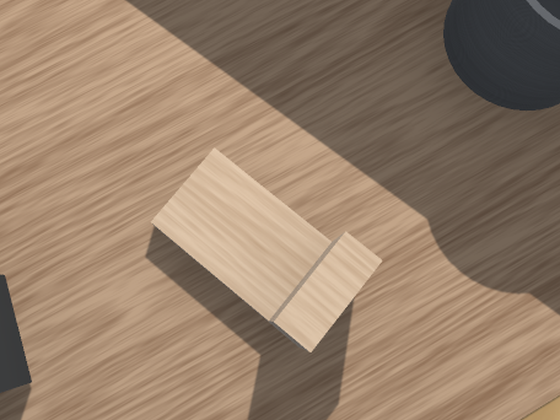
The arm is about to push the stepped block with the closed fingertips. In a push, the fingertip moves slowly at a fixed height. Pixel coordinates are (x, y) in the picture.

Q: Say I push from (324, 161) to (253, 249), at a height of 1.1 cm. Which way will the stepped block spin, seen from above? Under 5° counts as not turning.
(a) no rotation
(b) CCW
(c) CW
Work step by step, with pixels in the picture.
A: In the picture, it goes mostly down.
The center of mass is at (278, 262).
The push's line passes left of the center of mass.
Pushing down, left of the center of mass, turns it counterclockwise.
Answer: b
